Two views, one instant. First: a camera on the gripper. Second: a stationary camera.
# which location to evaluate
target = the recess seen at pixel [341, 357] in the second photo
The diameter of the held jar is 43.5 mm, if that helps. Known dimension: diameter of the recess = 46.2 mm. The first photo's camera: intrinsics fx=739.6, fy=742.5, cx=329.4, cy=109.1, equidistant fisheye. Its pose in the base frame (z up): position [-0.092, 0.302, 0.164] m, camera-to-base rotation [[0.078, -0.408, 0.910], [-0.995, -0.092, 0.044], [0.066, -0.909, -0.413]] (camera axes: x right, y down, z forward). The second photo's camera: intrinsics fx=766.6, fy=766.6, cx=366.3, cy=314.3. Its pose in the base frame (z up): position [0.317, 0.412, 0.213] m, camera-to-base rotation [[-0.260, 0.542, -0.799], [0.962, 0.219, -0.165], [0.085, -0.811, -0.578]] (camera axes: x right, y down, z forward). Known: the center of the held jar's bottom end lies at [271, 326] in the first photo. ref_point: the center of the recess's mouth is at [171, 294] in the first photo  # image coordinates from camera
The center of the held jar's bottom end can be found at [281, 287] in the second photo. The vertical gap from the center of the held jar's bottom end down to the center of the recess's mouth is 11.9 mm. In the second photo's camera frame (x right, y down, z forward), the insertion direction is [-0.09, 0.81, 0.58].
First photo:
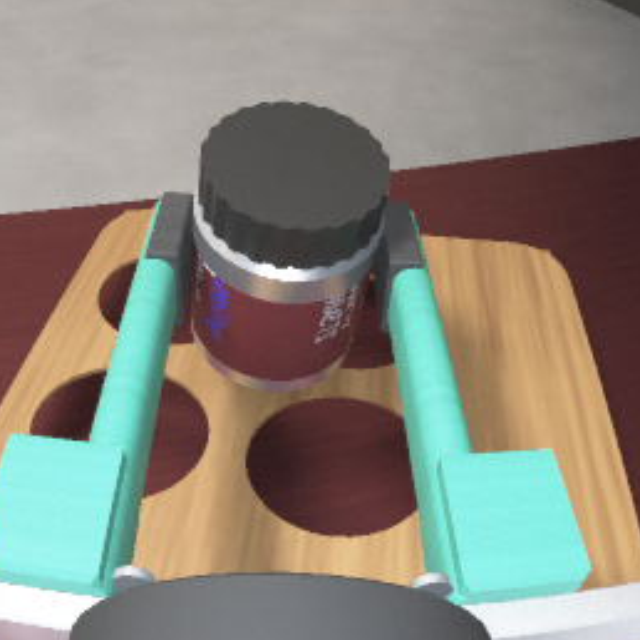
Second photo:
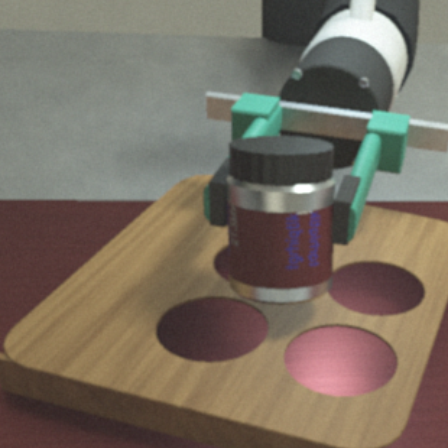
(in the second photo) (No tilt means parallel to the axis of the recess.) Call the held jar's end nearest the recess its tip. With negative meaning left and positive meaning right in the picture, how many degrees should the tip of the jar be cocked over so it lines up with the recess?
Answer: -2°

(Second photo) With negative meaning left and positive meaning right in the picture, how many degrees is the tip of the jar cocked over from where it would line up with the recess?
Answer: 2°

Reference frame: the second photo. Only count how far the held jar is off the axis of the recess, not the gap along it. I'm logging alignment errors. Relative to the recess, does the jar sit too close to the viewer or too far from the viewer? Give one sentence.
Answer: It sits too far from the viewer.

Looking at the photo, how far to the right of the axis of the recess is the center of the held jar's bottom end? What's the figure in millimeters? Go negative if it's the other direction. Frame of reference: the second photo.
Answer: -26

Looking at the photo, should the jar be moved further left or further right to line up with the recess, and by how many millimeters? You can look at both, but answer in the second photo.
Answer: Further right, 26 mm

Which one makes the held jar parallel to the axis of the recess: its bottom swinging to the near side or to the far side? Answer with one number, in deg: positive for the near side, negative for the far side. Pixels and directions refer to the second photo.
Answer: -13

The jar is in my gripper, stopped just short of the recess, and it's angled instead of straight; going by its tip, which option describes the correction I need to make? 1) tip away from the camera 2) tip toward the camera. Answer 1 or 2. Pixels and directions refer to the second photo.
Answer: 1

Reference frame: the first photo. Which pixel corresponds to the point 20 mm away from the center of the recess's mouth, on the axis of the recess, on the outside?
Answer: [168, 242]

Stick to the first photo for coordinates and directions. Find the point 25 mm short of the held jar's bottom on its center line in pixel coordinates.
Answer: [280, 267]

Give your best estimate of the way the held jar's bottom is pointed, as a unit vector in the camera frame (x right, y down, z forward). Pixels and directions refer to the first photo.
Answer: [-0.14, 0.79, 0.60]

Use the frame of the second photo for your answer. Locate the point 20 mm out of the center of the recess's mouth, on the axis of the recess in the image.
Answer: [344, 317]

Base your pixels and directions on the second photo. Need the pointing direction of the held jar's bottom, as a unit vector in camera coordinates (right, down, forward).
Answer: [-0.04, 0.92, 0.38]

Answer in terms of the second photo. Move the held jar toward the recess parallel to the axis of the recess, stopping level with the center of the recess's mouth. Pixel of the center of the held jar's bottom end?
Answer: [280, 310]

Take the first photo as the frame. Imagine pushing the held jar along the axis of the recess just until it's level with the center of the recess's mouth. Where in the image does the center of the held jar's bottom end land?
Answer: [270, 358]

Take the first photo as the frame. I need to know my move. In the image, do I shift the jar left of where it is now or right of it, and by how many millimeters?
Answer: Left of it, 29 mm
